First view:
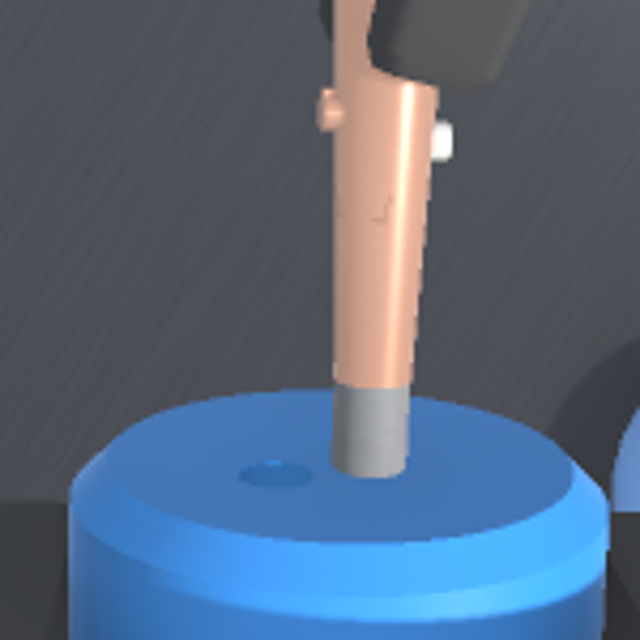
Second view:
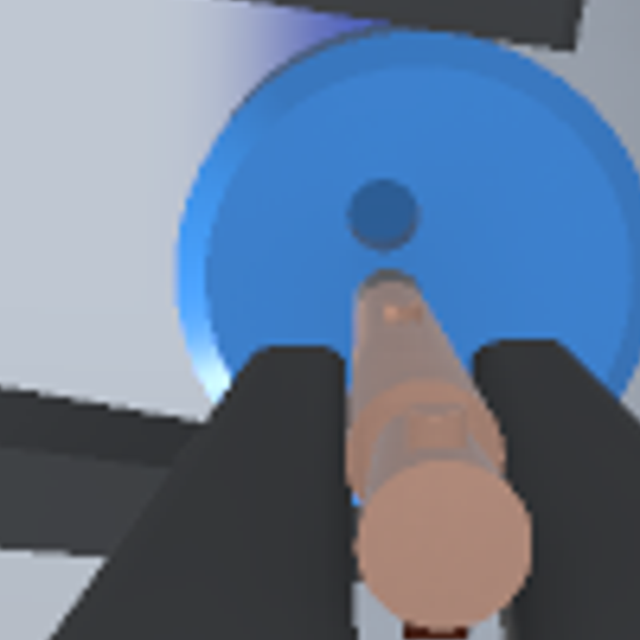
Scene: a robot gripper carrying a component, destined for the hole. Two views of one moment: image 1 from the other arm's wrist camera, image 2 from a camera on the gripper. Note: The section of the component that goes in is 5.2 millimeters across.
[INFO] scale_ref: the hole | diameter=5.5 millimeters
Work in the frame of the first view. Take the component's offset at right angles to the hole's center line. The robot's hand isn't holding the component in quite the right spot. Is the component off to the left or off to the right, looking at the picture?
It's off to the right.
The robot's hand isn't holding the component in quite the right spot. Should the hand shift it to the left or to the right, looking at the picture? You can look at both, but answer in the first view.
It should shift it to the left.
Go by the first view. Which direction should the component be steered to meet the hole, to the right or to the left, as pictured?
It should be steered to the left.
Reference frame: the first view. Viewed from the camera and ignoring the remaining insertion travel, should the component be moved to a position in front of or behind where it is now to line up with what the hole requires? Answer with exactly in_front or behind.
in_front
